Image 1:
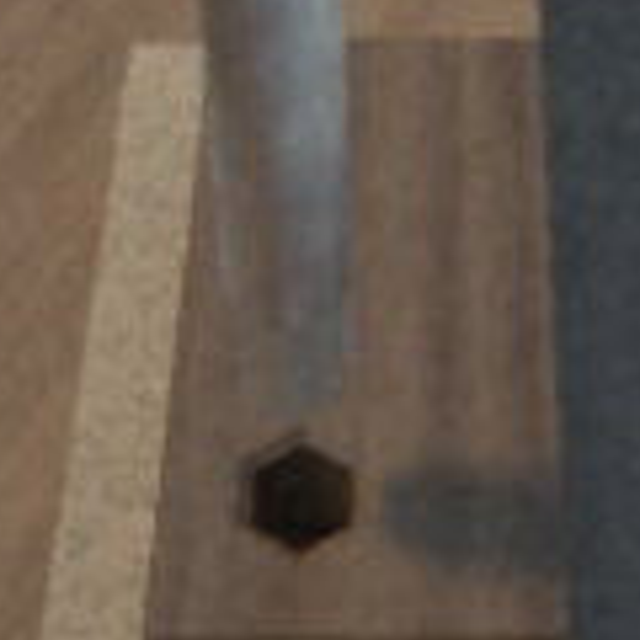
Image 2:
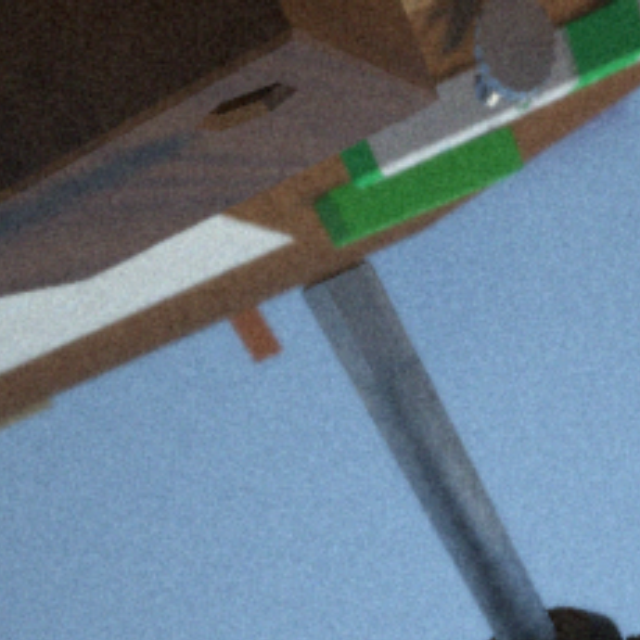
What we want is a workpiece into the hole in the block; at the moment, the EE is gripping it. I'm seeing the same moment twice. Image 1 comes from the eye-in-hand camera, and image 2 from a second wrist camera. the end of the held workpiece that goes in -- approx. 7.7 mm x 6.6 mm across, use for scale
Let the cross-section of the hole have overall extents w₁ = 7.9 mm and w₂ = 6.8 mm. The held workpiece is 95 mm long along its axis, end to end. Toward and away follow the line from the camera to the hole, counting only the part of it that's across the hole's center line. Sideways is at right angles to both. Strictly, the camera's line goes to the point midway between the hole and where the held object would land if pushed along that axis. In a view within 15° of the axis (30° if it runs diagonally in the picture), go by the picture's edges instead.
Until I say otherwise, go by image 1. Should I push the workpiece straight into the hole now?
Yes. It's lined up and straight, so slide it straight in.
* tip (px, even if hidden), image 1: (294, 373)
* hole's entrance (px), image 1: (301, 490)
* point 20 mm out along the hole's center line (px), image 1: (290, 305)
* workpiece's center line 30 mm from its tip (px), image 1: (273, 42)
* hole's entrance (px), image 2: (247, 108)
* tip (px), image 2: (334, 272)
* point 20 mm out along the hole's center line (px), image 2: (372, 344)
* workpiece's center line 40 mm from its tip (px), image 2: (510, 604)
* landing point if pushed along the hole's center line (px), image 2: (247, 108)
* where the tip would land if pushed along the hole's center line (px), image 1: (302, 489)
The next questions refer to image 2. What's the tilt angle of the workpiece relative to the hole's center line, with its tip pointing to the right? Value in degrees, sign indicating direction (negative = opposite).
0
